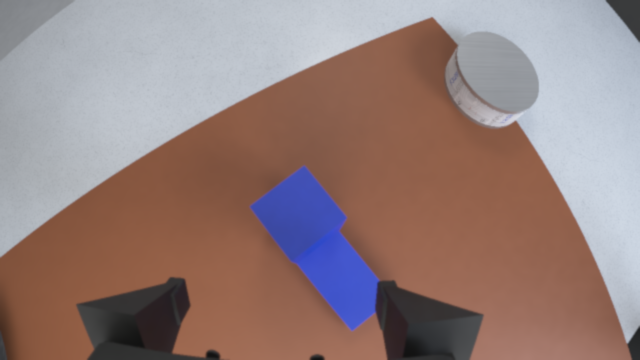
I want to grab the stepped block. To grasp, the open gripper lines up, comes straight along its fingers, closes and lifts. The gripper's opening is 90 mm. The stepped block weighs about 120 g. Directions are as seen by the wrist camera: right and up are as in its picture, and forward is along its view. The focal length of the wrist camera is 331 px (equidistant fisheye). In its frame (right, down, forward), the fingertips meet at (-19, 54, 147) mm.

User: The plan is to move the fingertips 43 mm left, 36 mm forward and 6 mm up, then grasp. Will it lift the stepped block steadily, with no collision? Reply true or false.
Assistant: false

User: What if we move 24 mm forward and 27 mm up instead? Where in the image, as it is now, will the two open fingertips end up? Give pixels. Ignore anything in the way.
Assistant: (201, 231) and (369, 232)

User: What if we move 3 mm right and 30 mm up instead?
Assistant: (190, 233) and (384, 234)

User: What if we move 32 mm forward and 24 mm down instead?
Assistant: (212, 313) and (365, 315)

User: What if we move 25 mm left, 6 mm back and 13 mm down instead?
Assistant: (142, 315) and (322, 327)

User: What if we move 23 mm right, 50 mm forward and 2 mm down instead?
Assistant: (254, 272) and (399, 270)

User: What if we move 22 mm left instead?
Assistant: (148, 288) and (327, 296)

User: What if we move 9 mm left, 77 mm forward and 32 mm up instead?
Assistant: (215, 212) and (344, 212)

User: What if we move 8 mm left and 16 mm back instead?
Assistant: (159, 301) and (362, 309)
